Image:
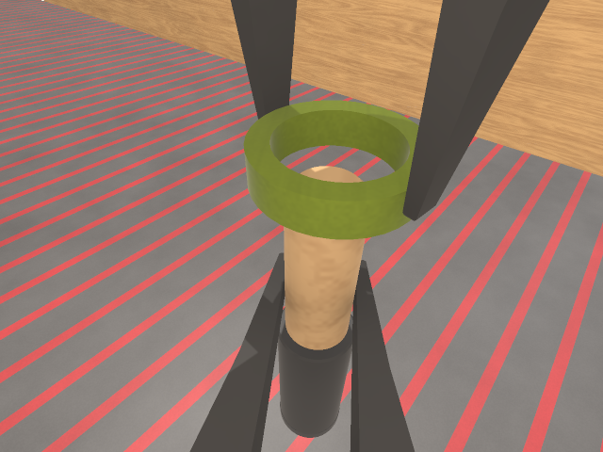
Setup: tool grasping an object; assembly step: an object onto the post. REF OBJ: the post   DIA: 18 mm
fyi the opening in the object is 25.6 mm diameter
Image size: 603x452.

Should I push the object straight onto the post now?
Yes. It's lined up and straight, so guide it straight on.
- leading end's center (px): (335, 179)
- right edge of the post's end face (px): (363, 188)
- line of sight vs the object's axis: 55°
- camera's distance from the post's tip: 7.6 cm
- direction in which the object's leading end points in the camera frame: [-0.02, 0.73, 0.68]
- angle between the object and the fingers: 0°
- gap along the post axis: 1 mm
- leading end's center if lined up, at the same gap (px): (328, 182)
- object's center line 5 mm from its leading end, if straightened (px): (337, 157)
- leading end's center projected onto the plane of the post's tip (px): (335, 182)
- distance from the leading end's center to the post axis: 2 mm
